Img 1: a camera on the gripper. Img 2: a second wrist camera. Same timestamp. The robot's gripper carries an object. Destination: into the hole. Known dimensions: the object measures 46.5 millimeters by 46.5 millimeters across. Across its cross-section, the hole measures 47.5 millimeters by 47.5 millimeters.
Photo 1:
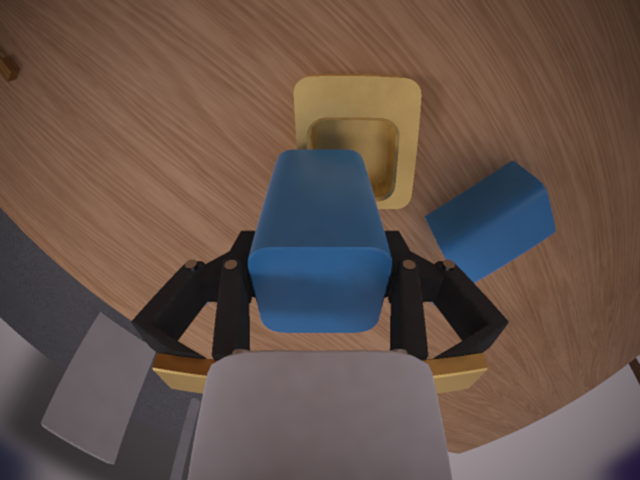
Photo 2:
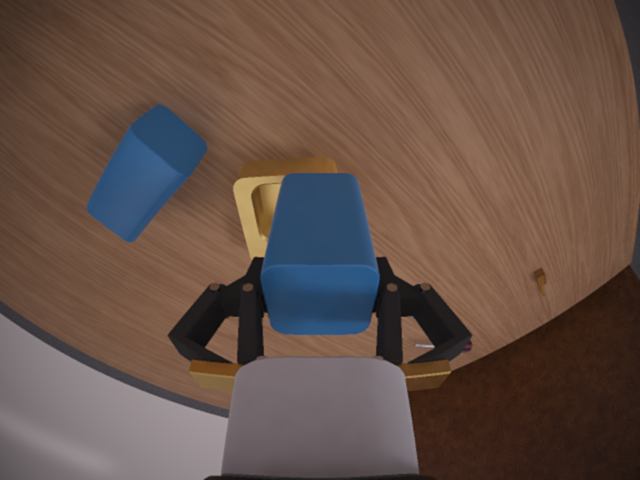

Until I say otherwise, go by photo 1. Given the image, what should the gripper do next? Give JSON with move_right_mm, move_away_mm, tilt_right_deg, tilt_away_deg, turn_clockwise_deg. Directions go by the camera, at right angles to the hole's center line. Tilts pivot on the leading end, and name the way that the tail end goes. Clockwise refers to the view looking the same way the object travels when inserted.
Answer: {"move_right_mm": 19.4, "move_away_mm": -11.3, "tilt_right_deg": -1, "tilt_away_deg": -4, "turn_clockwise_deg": -2}
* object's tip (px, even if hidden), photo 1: (320, 187)
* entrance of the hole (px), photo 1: (353, 161)
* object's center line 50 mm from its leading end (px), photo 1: (319, 246)
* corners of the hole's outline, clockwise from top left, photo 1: (309, 121), (397, 121), (391, 199), (312, 199)
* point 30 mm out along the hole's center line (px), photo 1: (357, 183)
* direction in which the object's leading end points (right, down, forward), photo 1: [0.00, -0.63, 0.77]
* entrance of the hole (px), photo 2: (292, 214)
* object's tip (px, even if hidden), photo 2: (320, 206)
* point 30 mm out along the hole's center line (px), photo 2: (290, 245)
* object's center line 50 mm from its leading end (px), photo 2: (320, 260)
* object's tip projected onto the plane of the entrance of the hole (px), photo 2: (319, 198)
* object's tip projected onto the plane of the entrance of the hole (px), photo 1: (320, 181)

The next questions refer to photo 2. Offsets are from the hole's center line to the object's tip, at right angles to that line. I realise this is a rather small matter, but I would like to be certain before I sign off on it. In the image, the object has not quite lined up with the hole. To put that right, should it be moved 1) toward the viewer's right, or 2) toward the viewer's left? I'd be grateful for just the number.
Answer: 2

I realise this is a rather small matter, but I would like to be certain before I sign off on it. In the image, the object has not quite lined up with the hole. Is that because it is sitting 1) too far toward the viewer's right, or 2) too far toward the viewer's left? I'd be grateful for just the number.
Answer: 1
